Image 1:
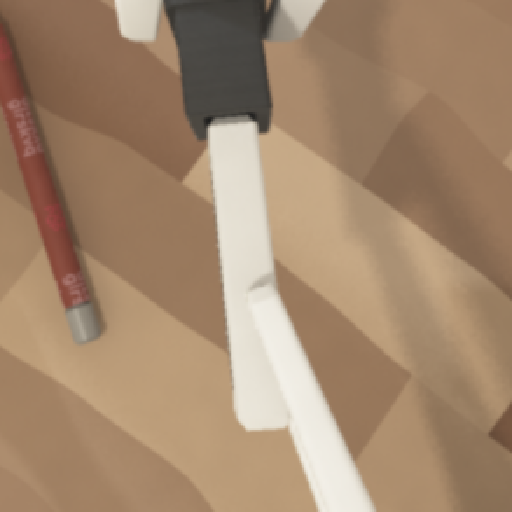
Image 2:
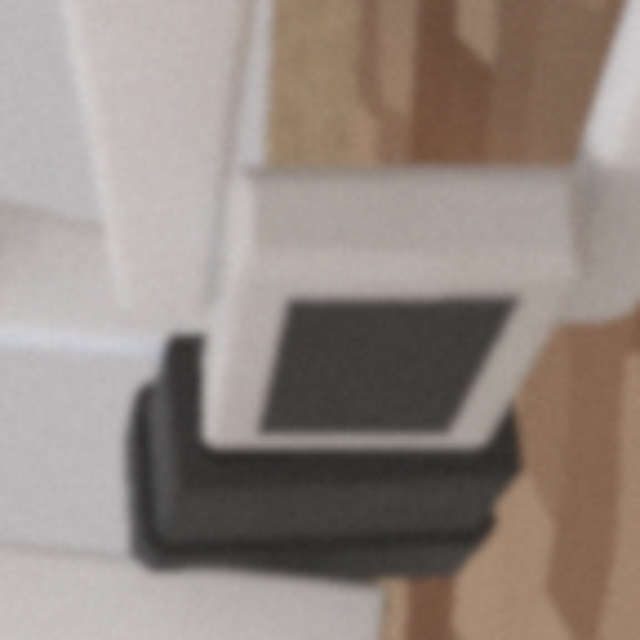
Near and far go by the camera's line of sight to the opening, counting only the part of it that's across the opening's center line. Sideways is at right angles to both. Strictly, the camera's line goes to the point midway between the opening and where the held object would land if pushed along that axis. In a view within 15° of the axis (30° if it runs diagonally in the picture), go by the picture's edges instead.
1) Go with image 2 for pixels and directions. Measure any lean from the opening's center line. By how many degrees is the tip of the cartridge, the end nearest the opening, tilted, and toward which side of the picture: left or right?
2.4° to the right
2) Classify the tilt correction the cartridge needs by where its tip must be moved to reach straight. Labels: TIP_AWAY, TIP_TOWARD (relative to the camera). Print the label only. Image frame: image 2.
TIP_TOWARD
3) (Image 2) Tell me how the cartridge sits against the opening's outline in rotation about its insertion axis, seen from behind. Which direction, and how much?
Clockwise, 2.9 degrees
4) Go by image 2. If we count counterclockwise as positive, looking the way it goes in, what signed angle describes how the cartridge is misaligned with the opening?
-2.9°
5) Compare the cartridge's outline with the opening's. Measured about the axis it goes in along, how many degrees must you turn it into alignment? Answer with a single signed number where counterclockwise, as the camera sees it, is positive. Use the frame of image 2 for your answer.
+2.9 degrees
